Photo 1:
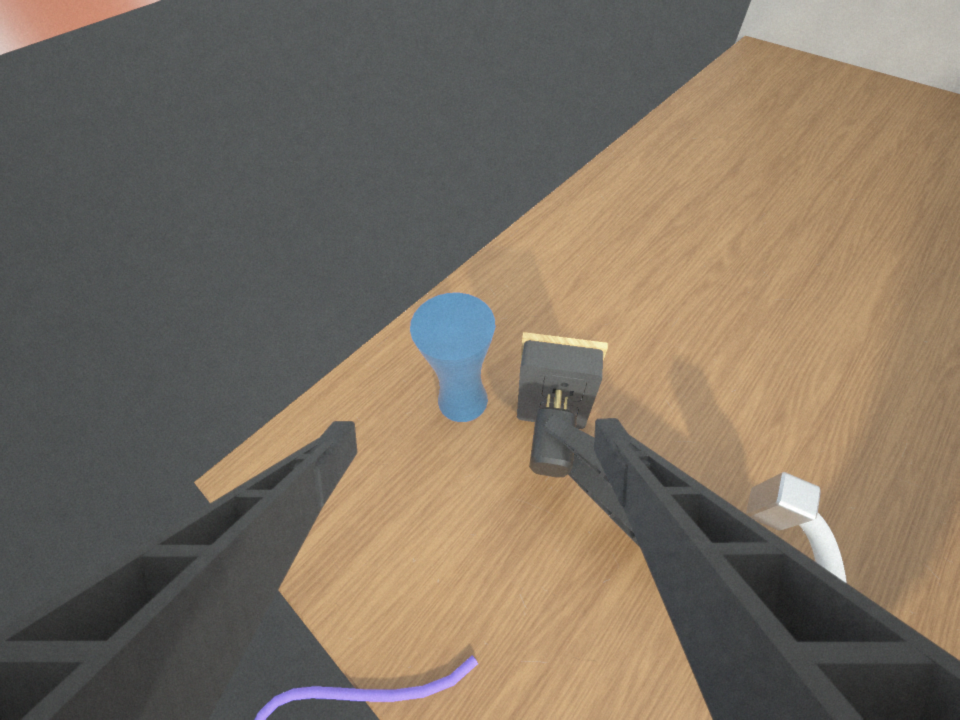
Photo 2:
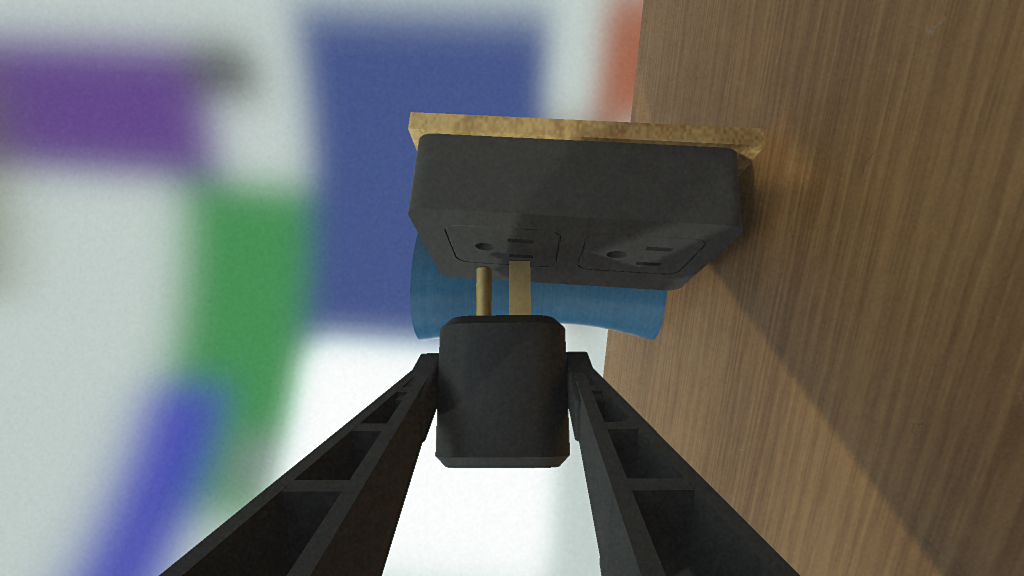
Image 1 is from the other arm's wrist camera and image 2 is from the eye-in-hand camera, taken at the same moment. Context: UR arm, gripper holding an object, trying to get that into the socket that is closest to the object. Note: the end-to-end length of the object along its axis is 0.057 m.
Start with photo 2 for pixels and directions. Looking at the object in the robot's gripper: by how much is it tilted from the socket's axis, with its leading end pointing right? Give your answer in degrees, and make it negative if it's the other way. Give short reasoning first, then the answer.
Leading end at x=503, y=267
50 mm back along its center line: x=503, y=437
If it were straight, that would be at x=488, y=436
The difference has a component of 14.4 px right
At about 3.58 px/mm, that's 14.4 / 3.58 = 4.0 mm
Its tail end leans asin(4.0 / 50) = 5° that way, so its leading end points left
=> -5
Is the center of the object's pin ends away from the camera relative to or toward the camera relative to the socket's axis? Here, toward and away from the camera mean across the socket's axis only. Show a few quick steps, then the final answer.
Photo 2: leading end at x=503, y=267, socket at x=504, y=247
Photo 1: leading end at x=558, y=394, socket at x=563, y=388
Let g be the gap along the axis, d the offset away from photo 2's camera, and s the offset to the right in photo 2
s ≈ 0.2 mm
In photo 2 it looks 6.1 mm out along the axis: 0.93 g + 0.36 d = 6.1
In photo 1 it looks -3.6 mm across the axis (right is positive): -0.99 d - 0.14 s = -3.6
Solving: g = 5.2 mm, d = 3.6 mm
=> Away
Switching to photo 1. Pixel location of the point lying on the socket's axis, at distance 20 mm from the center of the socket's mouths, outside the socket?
x=561, y=412
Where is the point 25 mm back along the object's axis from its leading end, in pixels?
x=554, y=425
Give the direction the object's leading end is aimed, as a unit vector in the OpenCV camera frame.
[0.18, -0.86, 0.48]
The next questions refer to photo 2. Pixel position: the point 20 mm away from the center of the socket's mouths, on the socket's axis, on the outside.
x=498, y=311
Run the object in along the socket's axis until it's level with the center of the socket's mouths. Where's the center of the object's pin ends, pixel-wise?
x=504, y=252
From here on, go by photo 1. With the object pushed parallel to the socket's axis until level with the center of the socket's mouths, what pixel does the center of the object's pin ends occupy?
x=558, y=388
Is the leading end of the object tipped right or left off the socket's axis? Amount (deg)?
0 degrees
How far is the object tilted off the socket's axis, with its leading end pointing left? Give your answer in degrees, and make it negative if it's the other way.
0
